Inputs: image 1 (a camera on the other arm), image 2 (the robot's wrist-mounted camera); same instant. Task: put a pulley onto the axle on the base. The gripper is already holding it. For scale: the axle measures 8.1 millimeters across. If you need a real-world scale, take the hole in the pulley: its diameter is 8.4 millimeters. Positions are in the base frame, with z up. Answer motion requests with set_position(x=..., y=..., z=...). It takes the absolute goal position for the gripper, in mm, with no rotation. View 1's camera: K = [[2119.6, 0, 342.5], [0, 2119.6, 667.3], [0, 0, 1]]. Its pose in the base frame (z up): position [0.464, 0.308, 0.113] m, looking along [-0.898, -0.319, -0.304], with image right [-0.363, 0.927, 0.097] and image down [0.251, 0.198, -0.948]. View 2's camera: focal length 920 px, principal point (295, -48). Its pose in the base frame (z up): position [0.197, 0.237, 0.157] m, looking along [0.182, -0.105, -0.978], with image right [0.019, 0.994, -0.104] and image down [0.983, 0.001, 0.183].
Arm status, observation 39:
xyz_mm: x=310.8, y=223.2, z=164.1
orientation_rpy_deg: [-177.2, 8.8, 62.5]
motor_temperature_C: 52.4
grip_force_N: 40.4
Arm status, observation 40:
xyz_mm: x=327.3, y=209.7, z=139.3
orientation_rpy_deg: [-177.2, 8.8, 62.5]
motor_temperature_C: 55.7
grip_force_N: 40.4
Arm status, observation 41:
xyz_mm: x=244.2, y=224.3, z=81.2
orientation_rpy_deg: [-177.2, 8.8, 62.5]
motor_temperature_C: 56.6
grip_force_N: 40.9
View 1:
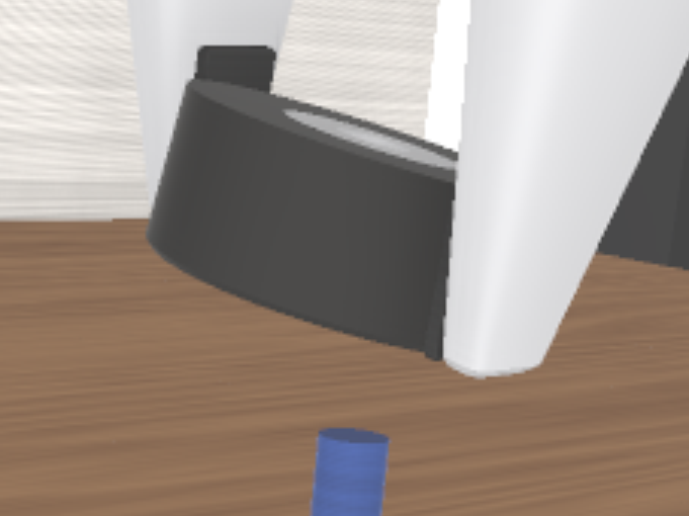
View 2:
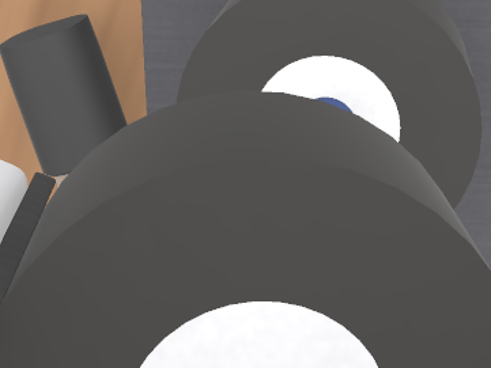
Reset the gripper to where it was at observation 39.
set_position(x=310.8, y=223.2, z=164.1)
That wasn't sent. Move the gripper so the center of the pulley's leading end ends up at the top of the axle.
set_position(x=242.7, y=228.6, z=65.8)
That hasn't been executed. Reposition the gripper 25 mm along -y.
set_position(x=244.2, y=199.3, z=81.2)
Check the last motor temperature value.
56.6 C
